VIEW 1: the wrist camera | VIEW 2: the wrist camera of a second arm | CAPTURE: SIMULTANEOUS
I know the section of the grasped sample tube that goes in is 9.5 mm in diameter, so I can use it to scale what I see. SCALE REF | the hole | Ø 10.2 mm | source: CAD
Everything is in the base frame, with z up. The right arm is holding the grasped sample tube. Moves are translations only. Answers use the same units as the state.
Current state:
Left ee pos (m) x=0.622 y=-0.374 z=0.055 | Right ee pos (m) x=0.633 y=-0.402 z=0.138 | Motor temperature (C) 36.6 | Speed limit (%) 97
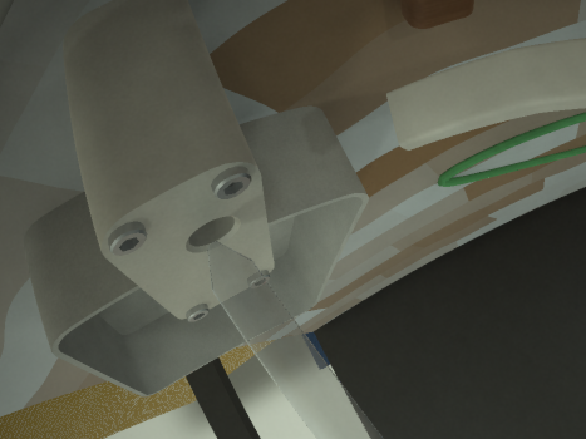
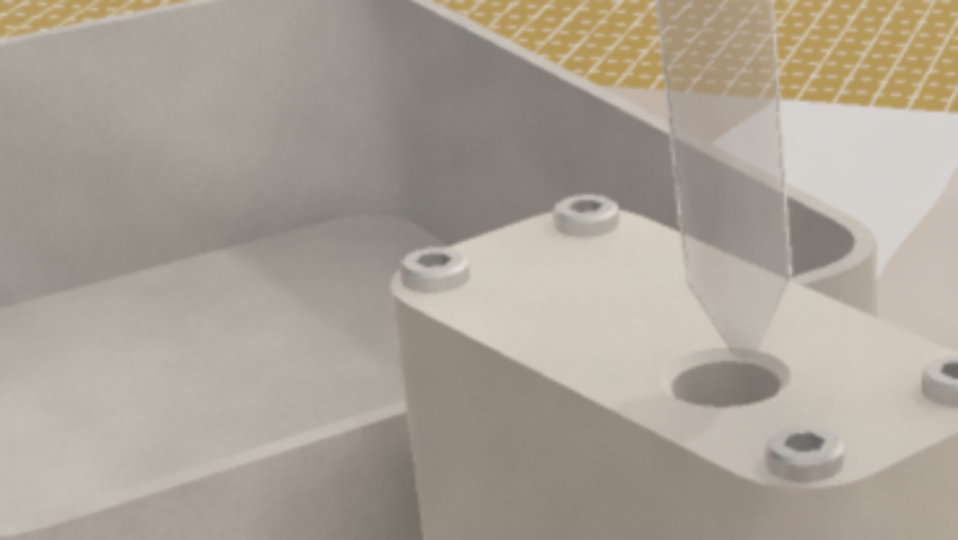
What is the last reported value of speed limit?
97%
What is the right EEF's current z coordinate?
0.138 m
